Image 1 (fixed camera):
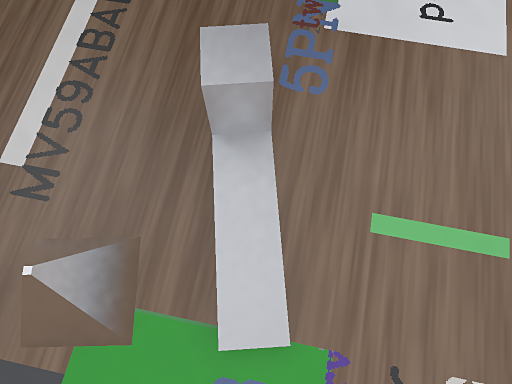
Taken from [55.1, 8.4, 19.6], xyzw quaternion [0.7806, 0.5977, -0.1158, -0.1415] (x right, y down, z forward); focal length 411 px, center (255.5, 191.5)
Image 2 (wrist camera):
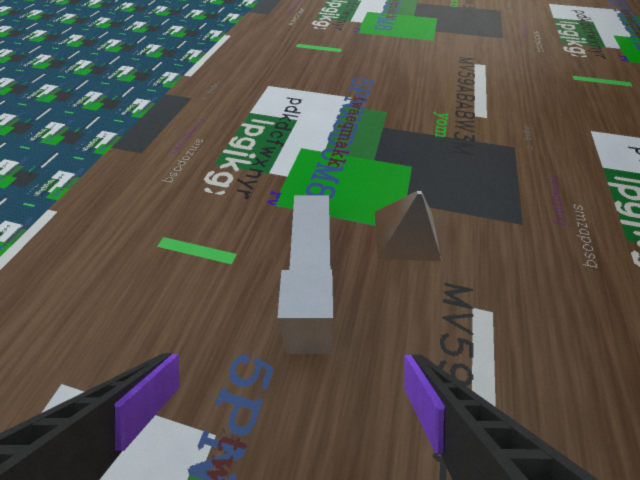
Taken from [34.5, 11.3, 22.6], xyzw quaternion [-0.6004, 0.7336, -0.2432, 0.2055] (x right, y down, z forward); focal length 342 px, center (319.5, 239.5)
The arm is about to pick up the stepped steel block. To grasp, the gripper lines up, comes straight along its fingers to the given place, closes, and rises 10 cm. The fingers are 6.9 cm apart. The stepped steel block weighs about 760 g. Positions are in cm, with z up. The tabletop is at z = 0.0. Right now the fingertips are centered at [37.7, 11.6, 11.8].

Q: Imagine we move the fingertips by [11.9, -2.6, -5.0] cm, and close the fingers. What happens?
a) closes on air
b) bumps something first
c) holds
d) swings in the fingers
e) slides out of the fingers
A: a

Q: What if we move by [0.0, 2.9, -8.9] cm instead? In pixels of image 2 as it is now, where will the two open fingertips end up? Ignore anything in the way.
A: [179, 435] and [315, 436]

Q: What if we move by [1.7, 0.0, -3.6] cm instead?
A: [210, 354] and [374, 355]

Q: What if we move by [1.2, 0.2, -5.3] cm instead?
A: [215, 379] and [368, 380]

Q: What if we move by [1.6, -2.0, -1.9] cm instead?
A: [250, 332] and [429, 332]

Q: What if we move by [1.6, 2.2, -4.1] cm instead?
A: [161, 372] and [323, 373]

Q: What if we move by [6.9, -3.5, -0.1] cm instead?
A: [269, 198] and [426, 198]

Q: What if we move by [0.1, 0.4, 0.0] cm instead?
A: [166, 371] and [391, 372]
